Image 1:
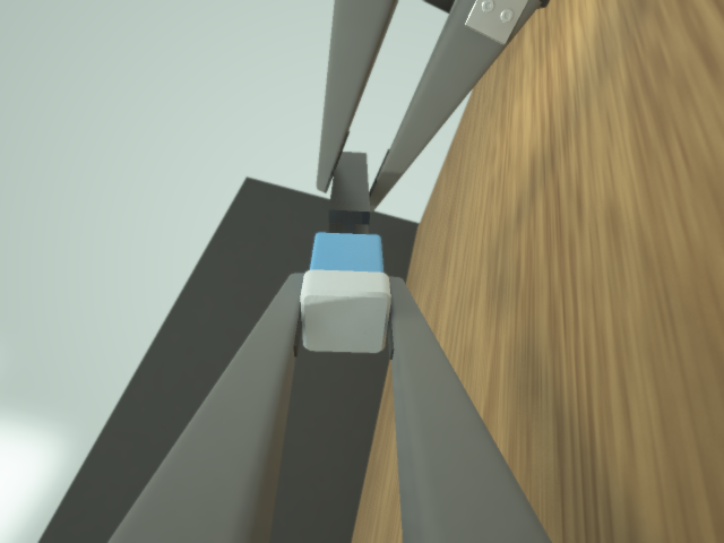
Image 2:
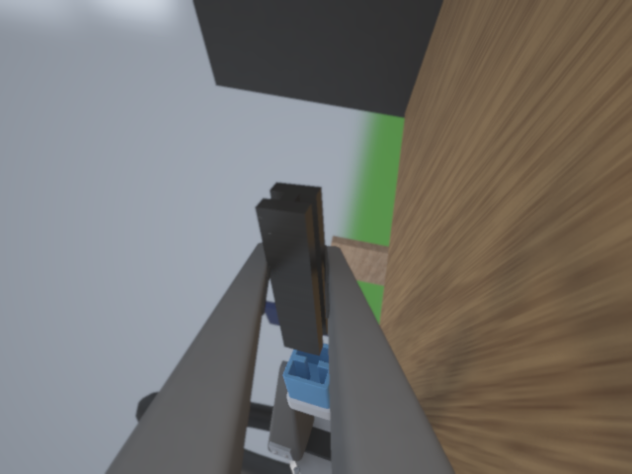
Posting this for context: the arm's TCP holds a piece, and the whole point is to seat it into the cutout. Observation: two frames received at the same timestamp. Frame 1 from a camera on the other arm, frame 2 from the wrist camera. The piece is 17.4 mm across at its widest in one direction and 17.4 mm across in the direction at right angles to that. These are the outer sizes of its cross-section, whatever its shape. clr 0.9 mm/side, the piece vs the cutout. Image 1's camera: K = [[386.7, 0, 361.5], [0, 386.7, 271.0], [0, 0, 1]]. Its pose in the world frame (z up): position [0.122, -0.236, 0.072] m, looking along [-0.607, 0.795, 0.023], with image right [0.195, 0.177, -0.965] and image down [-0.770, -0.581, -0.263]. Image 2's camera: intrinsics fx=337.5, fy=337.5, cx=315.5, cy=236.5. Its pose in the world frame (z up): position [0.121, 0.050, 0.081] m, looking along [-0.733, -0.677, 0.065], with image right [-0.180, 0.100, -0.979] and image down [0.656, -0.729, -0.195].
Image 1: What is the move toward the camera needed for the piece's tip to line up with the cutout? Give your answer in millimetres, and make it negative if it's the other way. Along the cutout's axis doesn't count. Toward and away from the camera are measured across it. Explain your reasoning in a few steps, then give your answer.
Image 1: tip at (348, 229), cutout at (347, 259)
Image 2: tip at (307, 335), cutout at (311, 361)
Let g be the gap along the axis, d the offset away from image 1's camera, and s the offset to the right in image 1
s ≈ 0.0 mm
In image 1 it looks 13.1 mm out along the axis: 0.6 g - 0.8 d = 13.1
In image 2 it looks 11.6 mm out along the axis: 0.49 g + 0.77 d - 0.42 s = 11.6
Solving: g = 22.7 mm, d = 0.6 mm
Final answer: +0.6
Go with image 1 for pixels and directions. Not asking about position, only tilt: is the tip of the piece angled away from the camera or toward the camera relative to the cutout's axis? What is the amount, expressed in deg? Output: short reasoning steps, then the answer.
Tip at (348, 229)
50 mm back along its center line: (350, 184)
If it were straight, that would be at (350, 179)
The difference has a component of 5.1 px away from the camera
At about 1.74 px/mm, that's 5.1 / 1.74 = 2.9 mm
Its rear end leans asin(2.9 / 50) = 3° that way, so its tip points toward the camera
Final answer: 3° toward
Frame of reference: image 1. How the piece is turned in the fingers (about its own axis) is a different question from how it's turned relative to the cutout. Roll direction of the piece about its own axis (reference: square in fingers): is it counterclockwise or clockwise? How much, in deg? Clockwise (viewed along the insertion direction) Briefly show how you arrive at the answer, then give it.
Across its tip, its midline runs from (328, 228) to (368, 230)
Square in the fingers, that would run from (329, 222) to (367, 235)
So it's rolled about 19° clockwise
Final answer: 19° clockwise
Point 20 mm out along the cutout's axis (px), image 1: (348, 231)
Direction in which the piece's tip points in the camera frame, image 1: [0.01, 0.57, -0.82]
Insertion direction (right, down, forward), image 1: [0.01, 0.62, -0.78]
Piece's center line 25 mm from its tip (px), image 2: (303, 300)
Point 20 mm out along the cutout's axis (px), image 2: (308, 340)
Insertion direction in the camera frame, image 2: [0.08, 0.75, 0.65]
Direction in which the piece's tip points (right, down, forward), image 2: [0.07, 0.79, 0.61]
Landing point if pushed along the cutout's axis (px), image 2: (312, 360)
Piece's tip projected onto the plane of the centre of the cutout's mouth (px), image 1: (347, 260)
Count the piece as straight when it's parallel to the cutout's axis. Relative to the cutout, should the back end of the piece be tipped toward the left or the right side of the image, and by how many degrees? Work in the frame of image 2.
Toward the left side, 2 degrees
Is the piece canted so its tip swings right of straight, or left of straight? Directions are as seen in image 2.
Left
